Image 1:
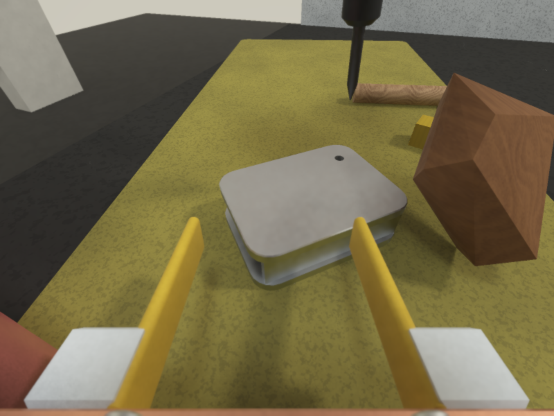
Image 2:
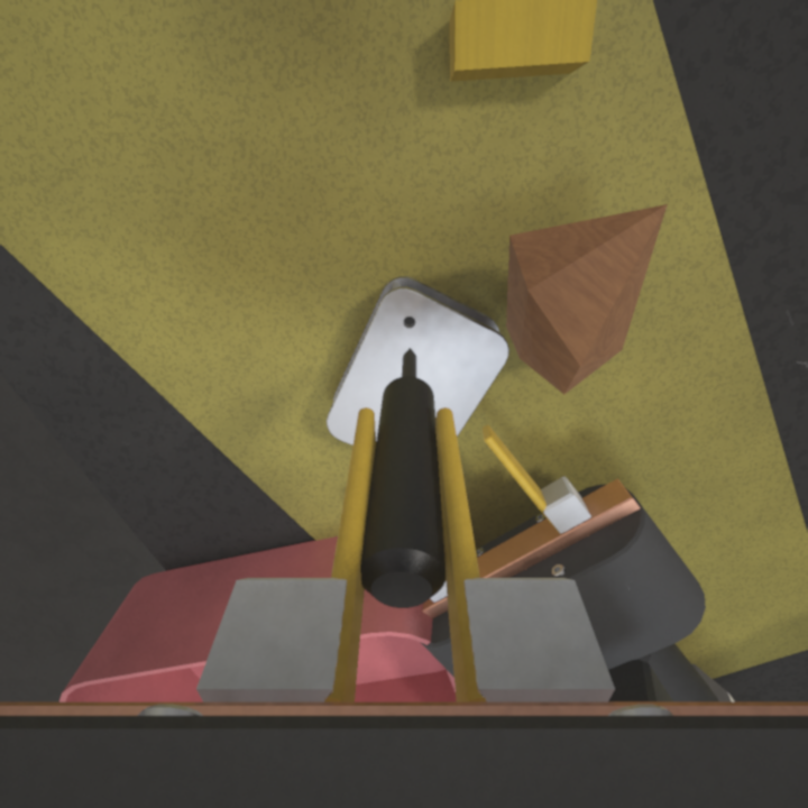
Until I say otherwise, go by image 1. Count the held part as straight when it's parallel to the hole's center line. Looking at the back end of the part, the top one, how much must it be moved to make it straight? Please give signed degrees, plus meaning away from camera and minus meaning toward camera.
+3.1°
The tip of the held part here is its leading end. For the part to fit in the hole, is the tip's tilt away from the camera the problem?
Yes
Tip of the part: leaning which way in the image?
Right
